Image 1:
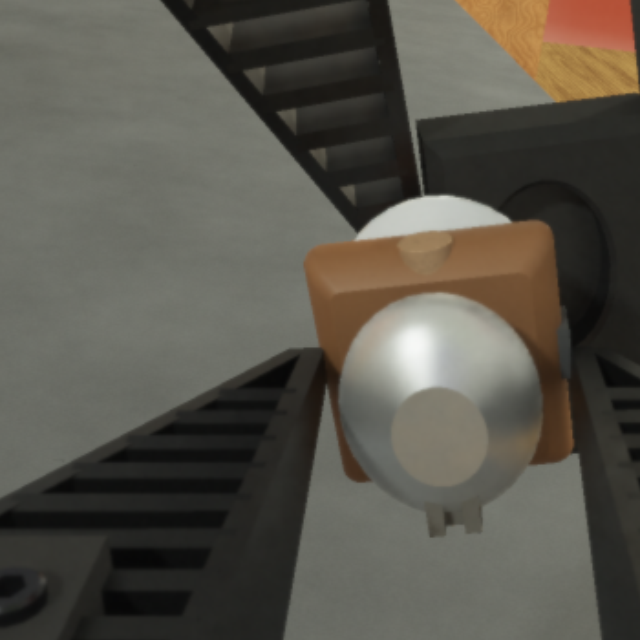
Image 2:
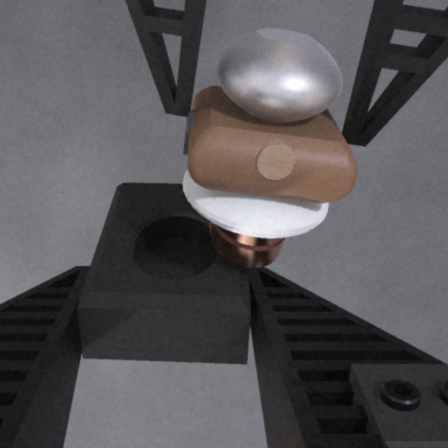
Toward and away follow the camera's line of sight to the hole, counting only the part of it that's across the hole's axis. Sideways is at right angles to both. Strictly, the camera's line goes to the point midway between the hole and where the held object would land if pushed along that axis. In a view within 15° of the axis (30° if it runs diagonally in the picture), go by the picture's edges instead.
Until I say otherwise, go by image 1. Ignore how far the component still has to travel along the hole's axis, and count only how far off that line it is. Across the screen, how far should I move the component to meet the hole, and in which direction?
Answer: 14.5 mm to the right

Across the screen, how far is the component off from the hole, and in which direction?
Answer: 14.5 mm to the left

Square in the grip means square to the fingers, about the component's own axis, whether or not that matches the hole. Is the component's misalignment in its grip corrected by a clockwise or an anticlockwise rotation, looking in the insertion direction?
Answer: Clockwise

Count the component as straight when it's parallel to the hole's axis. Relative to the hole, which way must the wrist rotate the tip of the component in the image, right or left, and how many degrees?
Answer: Left, 7 degrees

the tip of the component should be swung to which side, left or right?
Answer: left

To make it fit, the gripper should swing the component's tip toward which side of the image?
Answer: Left

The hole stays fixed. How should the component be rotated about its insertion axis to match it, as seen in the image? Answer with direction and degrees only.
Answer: clockwise 2 degrees
